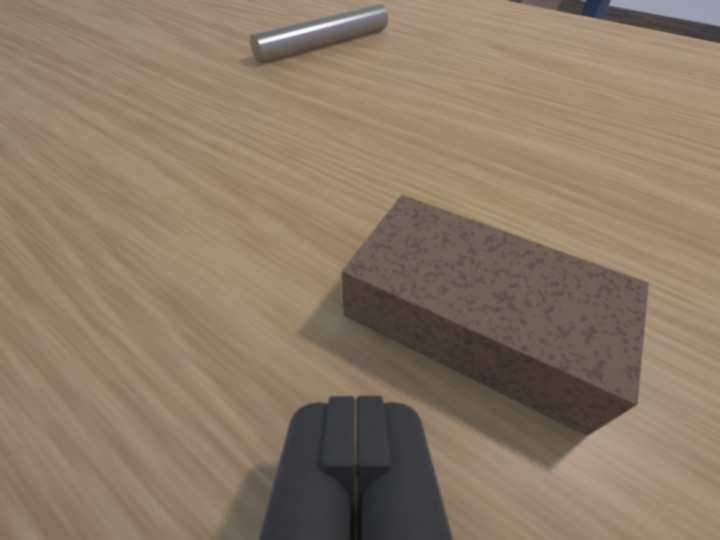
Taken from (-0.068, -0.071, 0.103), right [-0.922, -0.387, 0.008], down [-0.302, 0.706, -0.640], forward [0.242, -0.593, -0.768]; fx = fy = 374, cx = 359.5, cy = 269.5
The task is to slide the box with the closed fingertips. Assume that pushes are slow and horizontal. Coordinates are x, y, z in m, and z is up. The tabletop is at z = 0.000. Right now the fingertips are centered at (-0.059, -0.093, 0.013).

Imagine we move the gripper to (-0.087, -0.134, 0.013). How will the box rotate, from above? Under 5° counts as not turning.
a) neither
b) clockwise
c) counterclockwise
c

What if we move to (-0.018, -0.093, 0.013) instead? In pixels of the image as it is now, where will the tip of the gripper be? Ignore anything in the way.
(207, 376)
